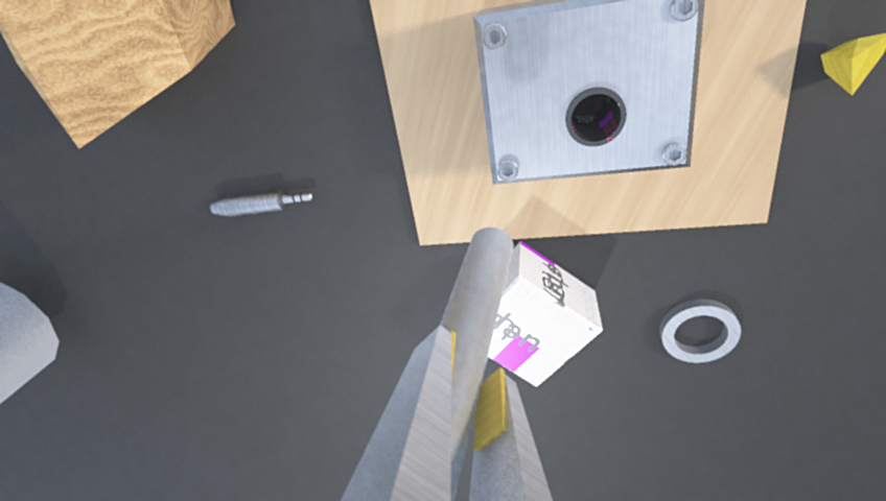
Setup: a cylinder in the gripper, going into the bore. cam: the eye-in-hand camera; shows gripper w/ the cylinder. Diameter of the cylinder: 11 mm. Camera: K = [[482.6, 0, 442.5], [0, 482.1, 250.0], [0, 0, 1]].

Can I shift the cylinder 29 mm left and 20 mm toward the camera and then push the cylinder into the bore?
No. That move goes the wrong way. Tilt the cylinder's back end 6.0 degrees right and 4.3 degrees toward the camera, pivoting on its tip. Move the cylinder 29 mm right and 20 mm toward the camera. Then guide it straight in.
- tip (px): (492, 245)
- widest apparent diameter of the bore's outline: 52 px
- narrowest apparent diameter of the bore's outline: 46 px
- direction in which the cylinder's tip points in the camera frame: [0.25, -0.56, 0.79]
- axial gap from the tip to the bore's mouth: 34 mm
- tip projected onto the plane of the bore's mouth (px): (499, 193)
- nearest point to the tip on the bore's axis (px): (613, 157)
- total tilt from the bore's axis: 7.4 degrees
